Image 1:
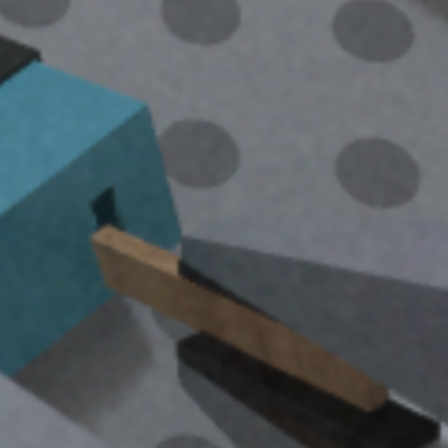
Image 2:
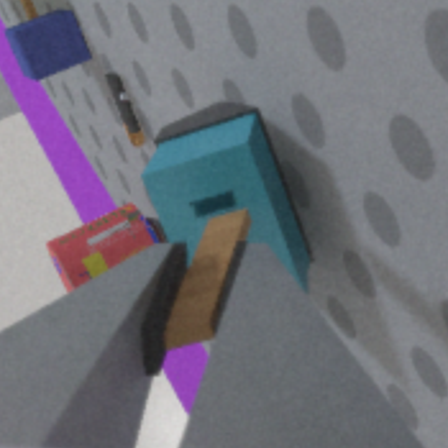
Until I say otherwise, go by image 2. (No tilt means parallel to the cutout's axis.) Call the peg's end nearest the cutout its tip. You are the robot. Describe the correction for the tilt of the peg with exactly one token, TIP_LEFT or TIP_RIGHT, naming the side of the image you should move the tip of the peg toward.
TIP_LEFT

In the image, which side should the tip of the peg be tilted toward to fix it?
Left

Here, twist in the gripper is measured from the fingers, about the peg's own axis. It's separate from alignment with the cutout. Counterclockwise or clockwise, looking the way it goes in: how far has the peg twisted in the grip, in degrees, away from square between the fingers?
counterclockwise, 18.0 degrees

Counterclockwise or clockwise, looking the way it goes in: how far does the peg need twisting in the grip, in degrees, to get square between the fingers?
clockwise, 18.0 degrees

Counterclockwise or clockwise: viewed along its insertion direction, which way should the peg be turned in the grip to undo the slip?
It should be turned clockwise in the grip.

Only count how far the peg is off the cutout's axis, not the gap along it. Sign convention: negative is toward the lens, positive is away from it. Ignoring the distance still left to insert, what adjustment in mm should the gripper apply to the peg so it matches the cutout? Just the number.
-1.3

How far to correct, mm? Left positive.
4.3 mm

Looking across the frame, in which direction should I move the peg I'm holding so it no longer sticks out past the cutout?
To the left.

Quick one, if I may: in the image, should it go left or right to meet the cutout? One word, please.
left

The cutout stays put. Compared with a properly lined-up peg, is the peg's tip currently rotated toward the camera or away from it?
The tip is rotated 3.3° toward the camera.

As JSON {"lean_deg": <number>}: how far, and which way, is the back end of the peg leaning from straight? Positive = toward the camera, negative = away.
{"lean_deg": -3.3}
